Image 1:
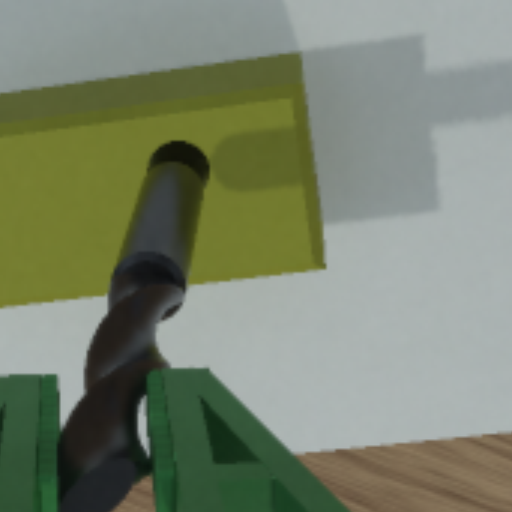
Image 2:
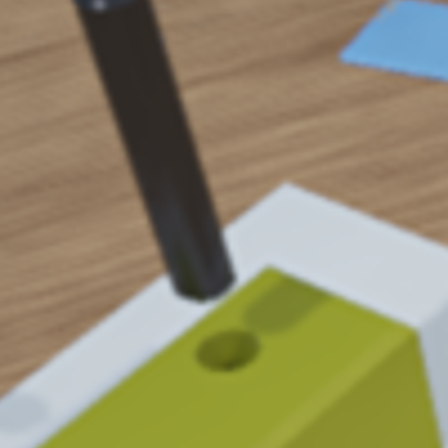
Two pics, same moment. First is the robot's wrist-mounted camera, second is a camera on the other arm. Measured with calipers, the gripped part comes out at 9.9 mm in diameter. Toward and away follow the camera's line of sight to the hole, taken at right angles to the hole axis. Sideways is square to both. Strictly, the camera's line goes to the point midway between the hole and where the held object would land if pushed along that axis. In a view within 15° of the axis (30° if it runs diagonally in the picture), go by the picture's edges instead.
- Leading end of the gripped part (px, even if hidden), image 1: [172, 190]
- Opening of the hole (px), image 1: [178, 171]
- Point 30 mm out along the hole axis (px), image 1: [164, 225]
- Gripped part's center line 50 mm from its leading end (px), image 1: [145, 299]
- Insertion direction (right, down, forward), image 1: [0.10, -0.30, 0.95]
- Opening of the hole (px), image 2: [228, 350]
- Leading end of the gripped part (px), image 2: [206, 287]
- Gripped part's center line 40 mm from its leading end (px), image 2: [122, 31]
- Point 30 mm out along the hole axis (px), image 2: [171, 180]
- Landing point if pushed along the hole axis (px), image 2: [227, 350]
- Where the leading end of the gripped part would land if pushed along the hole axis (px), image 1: [177, 170]
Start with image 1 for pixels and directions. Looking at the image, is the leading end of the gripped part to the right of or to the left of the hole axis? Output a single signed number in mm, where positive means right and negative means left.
-0.1
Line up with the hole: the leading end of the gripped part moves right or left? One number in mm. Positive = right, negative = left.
0.1
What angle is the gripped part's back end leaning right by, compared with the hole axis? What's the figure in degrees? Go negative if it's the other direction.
0.3
